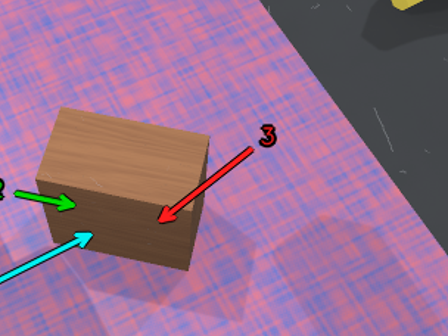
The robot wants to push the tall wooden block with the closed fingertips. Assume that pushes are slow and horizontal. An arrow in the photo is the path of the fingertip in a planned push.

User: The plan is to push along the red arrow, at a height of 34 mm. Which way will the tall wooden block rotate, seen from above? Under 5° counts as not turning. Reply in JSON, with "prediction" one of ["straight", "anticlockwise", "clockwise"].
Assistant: {"prediction": "clockwise"}

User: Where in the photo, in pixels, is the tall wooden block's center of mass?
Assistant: [127, 192]

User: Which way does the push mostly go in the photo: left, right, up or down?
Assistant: left

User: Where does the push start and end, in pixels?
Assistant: From [250, 149] to [161, 220]
